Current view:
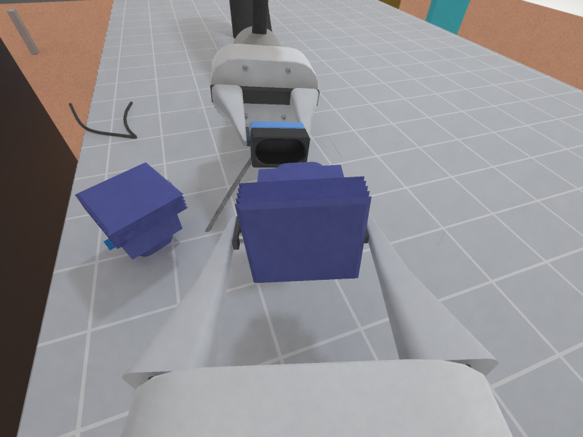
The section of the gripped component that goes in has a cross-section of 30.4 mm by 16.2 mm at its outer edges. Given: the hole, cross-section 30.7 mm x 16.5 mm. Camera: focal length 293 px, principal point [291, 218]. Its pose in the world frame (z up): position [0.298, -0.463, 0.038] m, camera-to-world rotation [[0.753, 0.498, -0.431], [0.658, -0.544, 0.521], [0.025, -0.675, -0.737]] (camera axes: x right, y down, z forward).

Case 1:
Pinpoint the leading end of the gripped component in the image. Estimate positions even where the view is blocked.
[299, 174]
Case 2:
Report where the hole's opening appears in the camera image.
[280, 153]
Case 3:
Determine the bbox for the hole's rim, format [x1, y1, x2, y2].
[256, 140, 304, 164]
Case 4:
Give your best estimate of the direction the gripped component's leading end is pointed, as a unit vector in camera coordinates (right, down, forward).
[-0.02, -0.68, 0.74]
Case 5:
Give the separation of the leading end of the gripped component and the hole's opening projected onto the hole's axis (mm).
23.9 mm
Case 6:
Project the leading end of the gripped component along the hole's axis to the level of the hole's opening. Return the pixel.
[292, 153]
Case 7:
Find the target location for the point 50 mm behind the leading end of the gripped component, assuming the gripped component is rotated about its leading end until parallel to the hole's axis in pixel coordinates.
[320, 236]
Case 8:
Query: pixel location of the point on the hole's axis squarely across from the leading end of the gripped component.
[286, 173]
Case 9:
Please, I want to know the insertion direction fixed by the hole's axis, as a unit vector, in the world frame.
[-0.77, 0.63, -0.11]
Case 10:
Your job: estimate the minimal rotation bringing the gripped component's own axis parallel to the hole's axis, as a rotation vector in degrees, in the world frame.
[-1, 0, 8]
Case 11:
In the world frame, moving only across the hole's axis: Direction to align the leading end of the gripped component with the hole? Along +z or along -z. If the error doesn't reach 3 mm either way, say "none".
none
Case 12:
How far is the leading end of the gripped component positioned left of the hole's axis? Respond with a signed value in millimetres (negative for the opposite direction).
-6.9
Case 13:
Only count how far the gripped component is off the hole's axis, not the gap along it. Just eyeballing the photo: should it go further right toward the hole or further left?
It should go further left.
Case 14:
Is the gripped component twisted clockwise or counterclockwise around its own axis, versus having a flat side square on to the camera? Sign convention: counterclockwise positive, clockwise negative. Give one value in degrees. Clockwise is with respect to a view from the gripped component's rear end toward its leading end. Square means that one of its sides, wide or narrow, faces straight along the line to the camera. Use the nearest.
-1
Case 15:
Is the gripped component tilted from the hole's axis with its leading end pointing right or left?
Right
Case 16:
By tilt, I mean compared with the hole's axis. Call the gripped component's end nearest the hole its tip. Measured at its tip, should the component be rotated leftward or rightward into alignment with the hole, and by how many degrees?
Leftward, 9°
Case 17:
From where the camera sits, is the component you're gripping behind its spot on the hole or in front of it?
Behind
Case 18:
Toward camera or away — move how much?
2.9 mm toward the camera.
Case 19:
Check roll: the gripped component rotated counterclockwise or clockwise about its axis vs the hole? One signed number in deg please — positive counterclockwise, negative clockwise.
9
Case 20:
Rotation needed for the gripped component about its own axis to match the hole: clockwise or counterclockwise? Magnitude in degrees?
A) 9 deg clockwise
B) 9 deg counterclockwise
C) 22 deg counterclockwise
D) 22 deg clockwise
A
